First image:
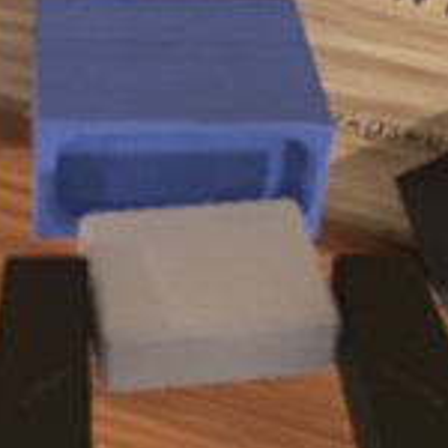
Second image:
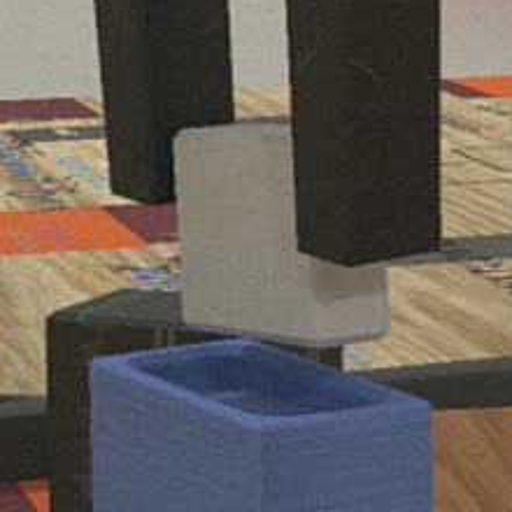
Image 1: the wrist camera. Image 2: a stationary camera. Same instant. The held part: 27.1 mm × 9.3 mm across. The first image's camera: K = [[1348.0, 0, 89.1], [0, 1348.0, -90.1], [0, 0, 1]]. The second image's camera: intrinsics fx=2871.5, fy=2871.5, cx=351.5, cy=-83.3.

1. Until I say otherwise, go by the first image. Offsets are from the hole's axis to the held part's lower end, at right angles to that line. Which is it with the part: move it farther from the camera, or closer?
Move it closer to the camera, 4 mm.
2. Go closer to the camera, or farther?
Closer.
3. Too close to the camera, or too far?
Too far.
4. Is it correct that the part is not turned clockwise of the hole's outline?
Yes
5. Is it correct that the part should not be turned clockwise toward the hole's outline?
No
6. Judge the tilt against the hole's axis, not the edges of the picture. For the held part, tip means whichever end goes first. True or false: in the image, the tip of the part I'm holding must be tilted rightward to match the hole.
True
